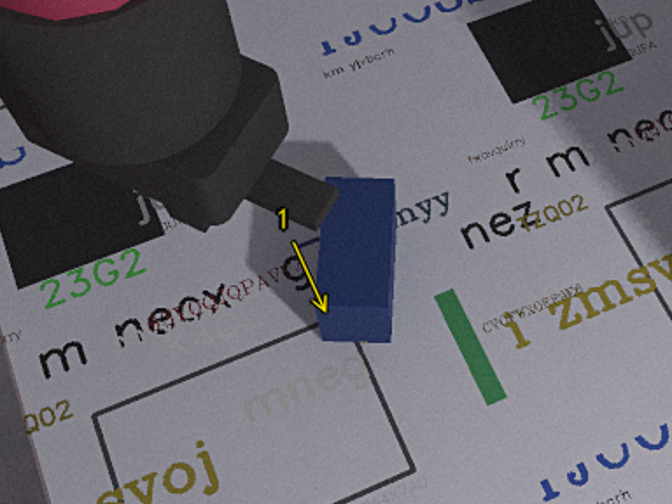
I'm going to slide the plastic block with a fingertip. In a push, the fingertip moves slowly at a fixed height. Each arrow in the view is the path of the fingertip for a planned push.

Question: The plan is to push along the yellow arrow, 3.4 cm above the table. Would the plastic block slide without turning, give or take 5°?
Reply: No.
